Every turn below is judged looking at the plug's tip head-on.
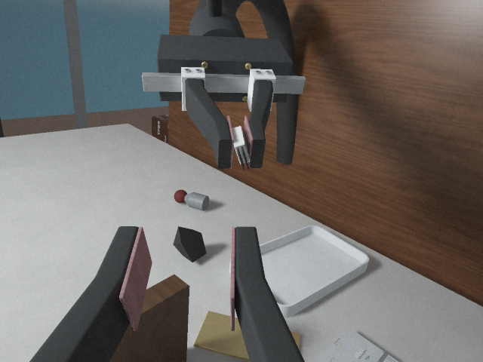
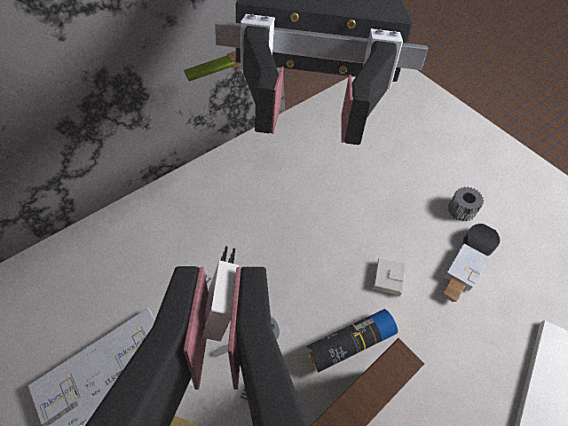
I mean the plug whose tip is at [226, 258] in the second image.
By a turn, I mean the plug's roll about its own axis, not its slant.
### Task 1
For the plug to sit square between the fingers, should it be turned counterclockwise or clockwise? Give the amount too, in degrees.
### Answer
19 degrees clockwise

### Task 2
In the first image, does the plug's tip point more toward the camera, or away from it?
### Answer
Toward
